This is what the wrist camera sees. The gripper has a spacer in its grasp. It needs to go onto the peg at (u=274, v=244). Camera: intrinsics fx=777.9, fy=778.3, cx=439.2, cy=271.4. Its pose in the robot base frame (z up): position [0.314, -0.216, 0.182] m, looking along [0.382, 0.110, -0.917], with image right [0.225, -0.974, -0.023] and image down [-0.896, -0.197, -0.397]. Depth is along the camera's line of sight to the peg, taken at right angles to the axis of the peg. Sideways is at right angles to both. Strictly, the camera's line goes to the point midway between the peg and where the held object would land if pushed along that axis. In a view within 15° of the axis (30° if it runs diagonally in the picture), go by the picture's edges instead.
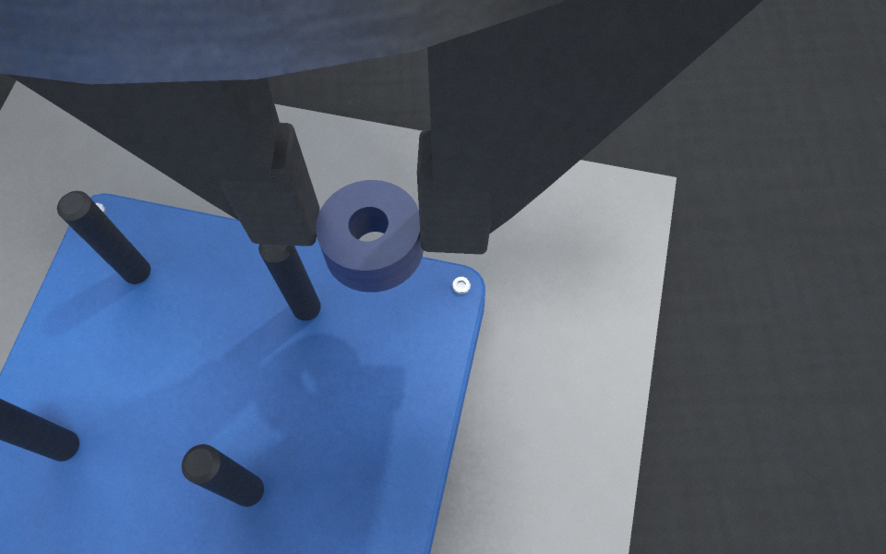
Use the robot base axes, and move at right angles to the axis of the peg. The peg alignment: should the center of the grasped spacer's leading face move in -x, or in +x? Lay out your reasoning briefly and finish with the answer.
Move right ≈ -16.1 mm, along [0.57, -0.82, 0.00]
Move away from the camera ≈ 8.3 mm, along [0.82, 0.57, 0.00]
x: -16.1 × 0.57 + 8.3 × 0.82 = -2.4 mm
Answer: -x
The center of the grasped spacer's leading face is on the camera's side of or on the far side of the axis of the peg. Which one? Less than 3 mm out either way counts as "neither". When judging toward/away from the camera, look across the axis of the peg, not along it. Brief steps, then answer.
Lower end at [374, 248], peg at [274, 244]
Gap along the axis ≈ 1.9 mm
Pushed straight on, it lands at [375, 252]
Its miss has a component of 41.8 px towards the camera
Scale that way ≈ 5.03 px/mm
Offset = 41.8 / 5.03 = 8.3 mm
Answer: Camera's side
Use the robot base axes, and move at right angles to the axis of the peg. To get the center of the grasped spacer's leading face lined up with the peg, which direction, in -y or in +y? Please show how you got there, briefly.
Move right ≈ -16.1 mm, along [0.57, -0.82, 0.00]
Move away from the camera ≈ 8.3 mm, along [0.82, 0.57, 0.00]
y: -16.1 × -0.82 + 8.3 × 0.57 = 17.9 mm
Answer: +y
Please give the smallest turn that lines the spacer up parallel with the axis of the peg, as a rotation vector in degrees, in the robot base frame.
[2, -4, 0]
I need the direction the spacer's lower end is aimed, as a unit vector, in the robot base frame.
[-0.06, -0.04, -1.00]
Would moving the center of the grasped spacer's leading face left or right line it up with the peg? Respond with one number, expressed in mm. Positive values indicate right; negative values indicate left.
-16.1
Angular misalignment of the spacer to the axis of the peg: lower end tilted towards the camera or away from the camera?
Towards
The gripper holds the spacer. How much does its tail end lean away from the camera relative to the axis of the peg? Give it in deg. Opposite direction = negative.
+4
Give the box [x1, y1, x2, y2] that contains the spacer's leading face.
[324, 206, 423, 292]
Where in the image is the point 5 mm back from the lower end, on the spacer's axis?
[370, 233]
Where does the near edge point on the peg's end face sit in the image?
[278, 255]
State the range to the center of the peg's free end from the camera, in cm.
14.2 cm
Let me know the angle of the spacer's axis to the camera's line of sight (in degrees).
30 degrees
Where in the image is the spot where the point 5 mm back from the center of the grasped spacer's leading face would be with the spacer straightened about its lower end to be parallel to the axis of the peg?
[371, 235]
